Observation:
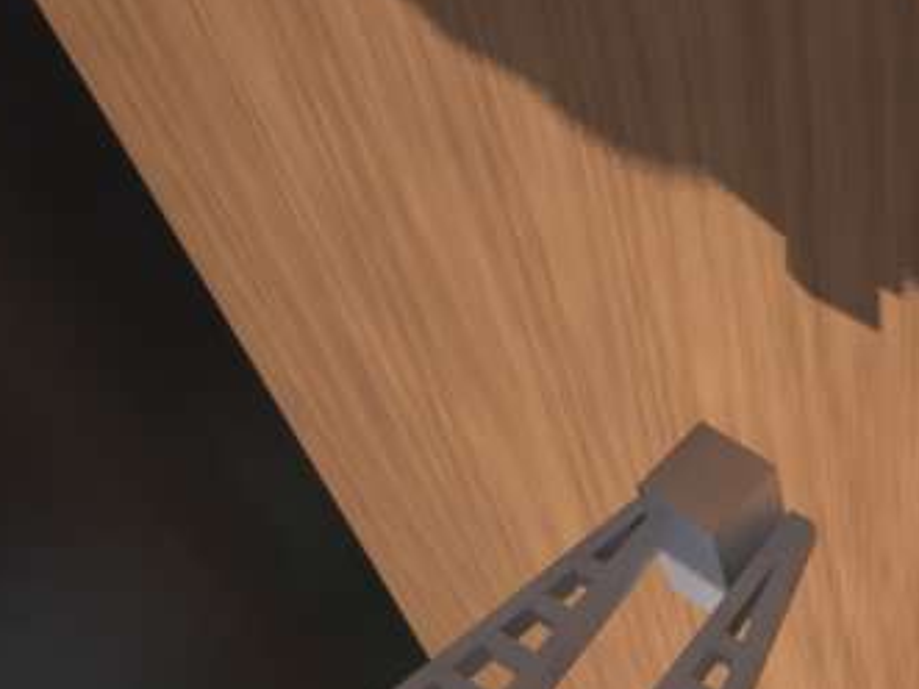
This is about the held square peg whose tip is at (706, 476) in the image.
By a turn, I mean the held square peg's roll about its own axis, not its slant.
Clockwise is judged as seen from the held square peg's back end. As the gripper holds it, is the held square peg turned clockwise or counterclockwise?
counterclockwise
